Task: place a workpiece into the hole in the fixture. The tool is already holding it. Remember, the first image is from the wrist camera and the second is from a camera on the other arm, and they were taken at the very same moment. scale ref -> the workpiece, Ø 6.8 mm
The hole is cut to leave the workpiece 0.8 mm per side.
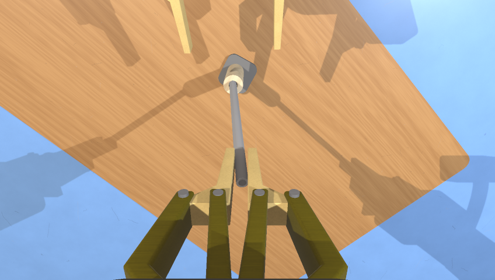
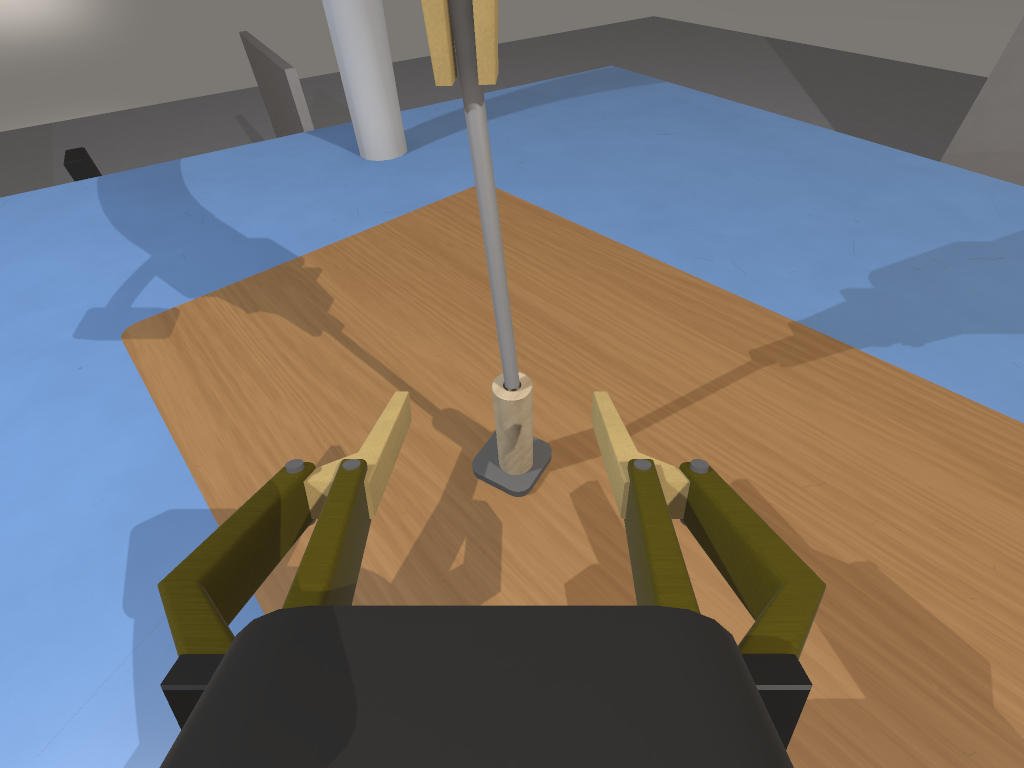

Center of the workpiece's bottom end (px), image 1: [232, 84]
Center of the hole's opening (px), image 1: [233, 85]
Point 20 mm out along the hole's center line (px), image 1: [232, 90]
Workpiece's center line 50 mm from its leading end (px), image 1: [235, 108]
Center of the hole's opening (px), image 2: [512, 385]
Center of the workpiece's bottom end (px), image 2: [512, 384]
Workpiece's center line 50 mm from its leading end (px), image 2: [498, 282]
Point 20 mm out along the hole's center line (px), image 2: [510, 352]
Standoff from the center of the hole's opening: 1.8 mm
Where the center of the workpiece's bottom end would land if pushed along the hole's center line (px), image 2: [512, 387]
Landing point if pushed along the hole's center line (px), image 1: [232, 83]
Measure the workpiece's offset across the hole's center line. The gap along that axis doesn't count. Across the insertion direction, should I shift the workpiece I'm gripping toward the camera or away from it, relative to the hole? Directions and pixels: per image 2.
I should shift it away from the camera.
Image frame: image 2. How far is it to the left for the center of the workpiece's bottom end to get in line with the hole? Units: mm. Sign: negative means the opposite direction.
0.1
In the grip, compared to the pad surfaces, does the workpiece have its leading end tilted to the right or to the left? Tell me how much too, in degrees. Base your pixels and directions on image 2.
Right, 5°
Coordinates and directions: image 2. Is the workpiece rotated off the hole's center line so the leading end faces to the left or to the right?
Right
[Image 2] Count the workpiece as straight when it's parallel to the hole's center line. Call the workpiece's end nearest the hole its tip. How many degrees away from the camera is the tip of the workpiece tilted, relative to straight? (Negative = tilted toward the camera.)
-9°
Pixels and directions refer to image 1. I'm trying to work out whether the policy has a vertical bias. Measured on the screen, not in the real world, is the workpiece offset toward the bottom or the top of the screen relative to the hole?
Top
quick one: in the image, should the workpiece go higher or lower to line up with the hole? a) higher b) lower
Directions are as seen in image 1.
b
